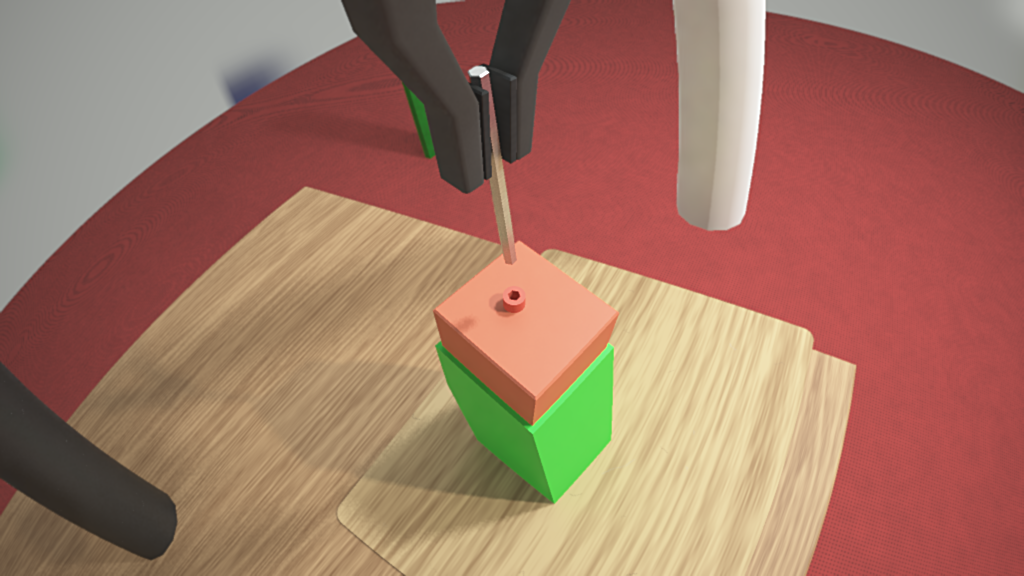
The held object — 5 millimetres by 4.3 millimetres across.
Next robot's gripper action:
Tilt the held object's rear end 5 degrees to the right and 5 degrees further from the camera, pivoting on its tip. Shift the held object 1 mm to the right and 1 mm nearer to the camera. Then guide it straight in.
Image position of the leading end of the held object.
[510, 259]
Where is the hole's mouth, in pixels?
[514, 295]
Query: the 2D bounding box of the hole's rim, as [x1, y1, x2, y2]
[507, 290, 520, 300]
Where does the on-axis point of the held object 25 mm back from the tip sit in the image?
[502, 216]
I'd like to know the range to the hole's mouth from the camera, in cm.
18.1 cm
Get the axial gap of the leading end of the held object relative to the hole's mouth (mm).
22 mm
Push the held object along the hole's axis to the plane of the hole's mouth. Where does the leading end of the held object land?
[510, 293]
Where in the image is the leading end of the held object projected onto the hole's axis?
[514, 261]
